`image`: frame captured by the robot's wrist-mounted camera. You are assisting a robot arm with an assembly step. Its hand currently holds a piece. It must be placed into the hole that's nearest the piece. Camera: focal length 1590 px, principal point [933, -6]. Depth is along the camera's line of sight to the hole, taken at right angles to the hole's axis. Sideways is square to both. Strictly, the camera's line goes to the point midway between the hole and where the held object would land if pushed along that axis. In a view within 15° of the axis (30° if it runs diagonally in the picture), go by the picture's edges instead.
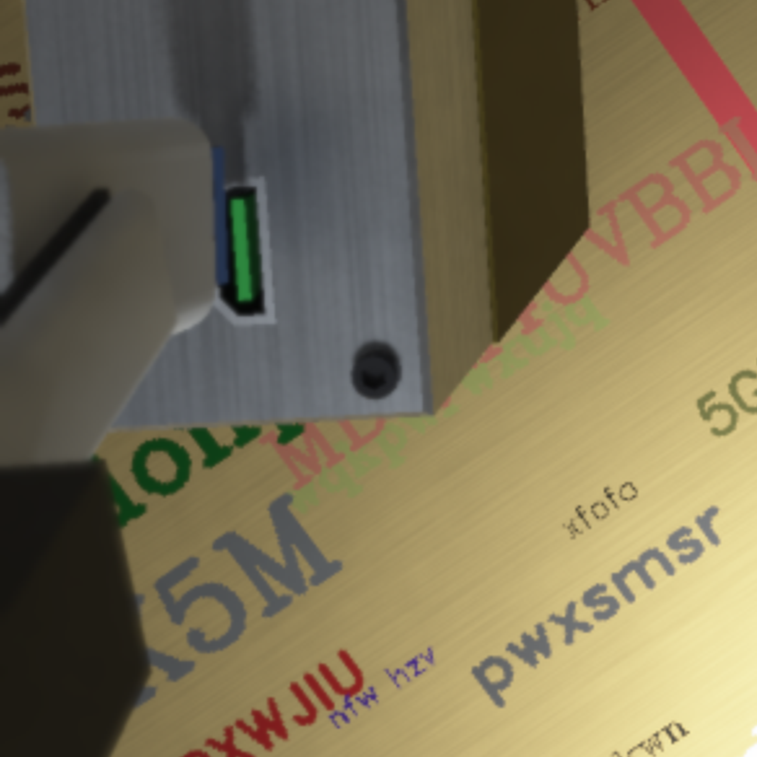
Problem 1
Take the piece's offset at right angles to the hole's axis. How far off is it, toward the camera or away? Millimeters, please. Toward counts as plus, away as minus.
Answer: +3 mm
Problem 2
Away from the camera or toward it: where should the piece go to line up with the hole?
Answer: Away from it
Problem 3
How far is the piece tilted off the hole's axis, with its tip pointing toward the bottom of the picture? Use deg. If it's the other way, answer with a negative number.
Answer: +4.9
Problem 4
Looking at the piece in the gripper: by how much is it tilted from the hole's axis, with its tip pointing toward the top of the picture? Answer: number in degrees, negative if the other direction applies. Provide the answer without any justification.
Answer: -4.9
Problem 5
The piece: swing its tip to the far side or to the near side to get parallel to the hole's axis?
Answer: near side
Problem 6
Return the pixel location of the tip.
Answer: [204, 215]
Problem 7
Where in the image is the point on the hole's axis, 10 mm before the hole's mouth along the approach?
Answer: [200, 275]
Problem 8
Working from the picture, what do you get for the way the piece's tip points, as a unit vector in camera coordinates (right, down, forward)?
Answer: [-0.09, 0.05, 0.99]
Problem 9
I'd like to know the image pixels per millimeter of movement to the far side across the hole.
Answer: 9.1
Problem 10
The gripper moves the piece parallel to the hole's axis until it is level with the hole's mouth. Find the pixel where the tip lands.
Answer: [237, 197]
